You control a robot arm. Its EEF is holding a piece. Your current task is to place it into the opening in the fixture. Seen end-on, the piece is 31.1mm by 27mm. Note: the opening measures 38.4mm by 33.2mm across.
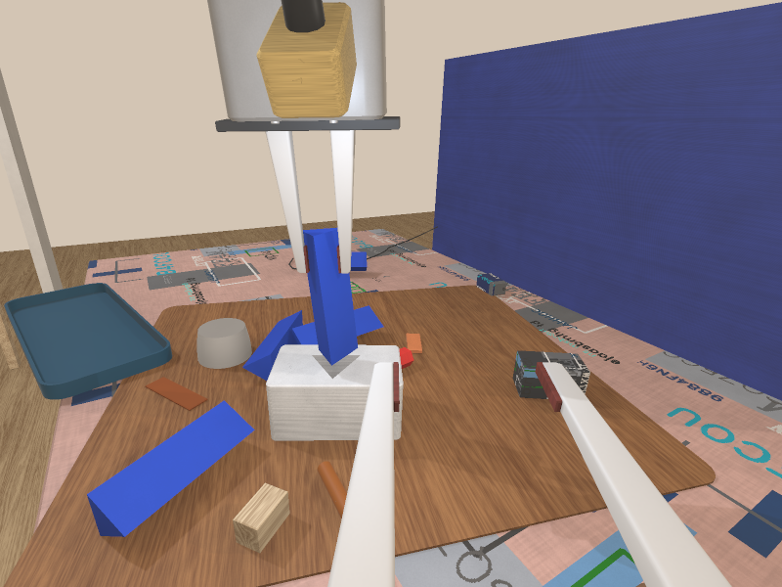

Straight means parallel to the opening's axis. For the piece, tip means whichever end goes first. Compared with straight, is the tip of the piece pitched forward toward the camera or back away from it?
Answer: The tip is pitched forward toward the camera.
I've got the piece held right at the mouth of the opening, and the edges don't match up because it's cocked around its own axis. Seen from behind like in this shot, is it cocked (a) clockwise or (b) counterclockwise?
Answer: a
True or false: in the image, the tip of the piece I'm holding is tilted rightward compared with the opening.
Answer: True
